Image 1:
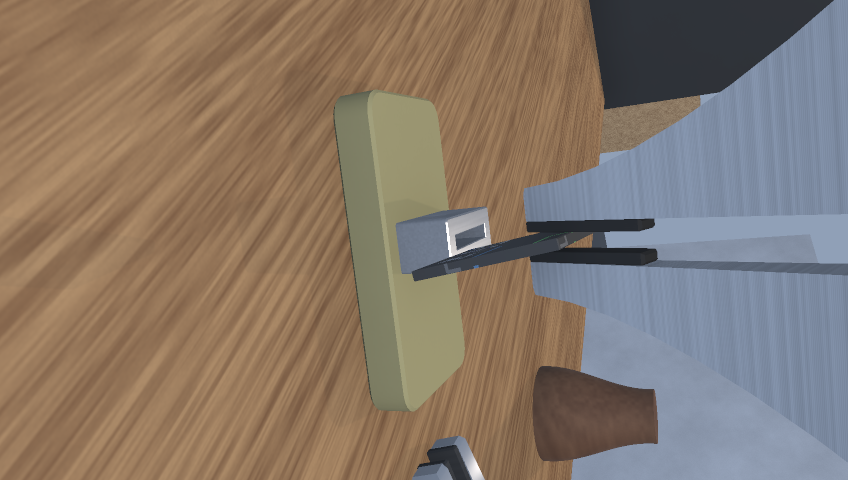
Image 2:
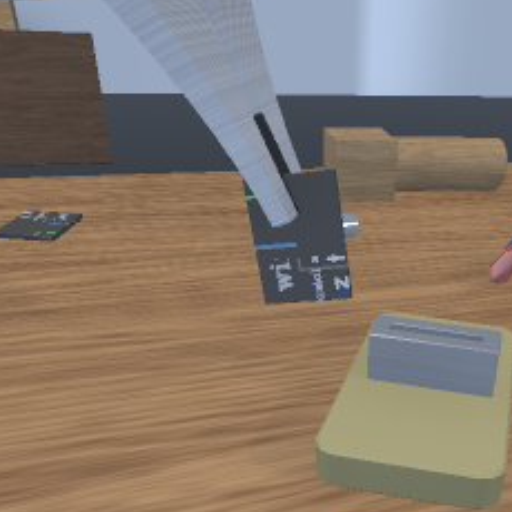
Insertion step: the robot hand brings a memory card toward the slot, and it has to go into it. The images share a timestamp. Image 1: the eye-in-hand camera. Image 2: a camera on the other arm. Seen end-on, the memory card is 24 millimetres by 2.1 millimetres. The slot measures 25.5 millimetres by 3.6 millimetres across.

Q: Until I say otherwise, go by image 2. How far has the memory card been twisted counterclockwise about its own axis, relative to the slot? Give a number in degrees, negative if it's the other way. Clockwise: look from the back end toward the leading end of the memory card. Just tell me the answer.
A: 0
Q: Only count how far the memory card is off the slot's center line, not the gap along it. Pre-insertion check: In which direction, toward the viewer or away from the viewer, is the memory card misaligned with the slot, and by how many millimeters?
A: Away from the viewer, 4.6 mm
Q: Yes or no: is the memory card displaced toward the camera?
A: No
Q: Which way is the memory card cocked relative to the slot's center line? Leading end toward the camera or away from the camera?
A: Toward
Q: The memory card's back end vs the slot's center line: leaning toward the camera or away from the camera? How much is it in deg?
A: 12° away
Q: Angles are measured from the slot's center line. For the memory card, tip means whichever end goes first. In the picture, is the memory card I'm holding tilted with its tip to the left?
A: No
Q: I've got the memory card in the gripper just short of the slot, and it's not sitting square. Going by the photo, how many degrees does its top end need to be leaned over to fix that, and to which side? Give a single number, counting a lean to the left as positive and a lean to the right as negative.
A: -10°
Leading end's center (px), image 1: (443,264)
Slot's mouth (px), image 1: (471,236)
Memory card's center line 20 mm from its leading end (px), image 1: (525,245)
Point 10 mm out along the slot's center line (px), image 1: (507,233)
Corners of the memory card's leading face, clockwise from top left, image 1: (410,271), (469,249), (472,258), (413,281)
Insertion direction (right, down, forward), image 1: [-0.92, 0.07, 0.39]
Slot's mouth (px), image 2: (436,332)
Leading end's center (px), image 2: (308,300)
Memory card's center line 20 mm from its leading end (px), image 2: (296,223)
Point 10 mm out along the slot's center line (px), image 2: (440,297)
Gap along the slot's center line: 4.8 mm
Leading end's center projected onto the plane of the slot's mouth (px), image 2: (308,317)
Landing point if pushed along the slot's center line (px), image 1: (423,265)
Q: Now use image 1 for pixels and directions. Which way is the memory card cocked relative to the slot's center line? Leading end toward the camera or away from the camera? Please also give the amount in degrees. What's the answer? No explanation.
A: 13° away
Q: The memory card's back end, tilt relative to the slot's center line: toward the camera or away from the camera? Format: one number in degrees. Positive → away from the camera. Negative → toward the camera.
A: -13
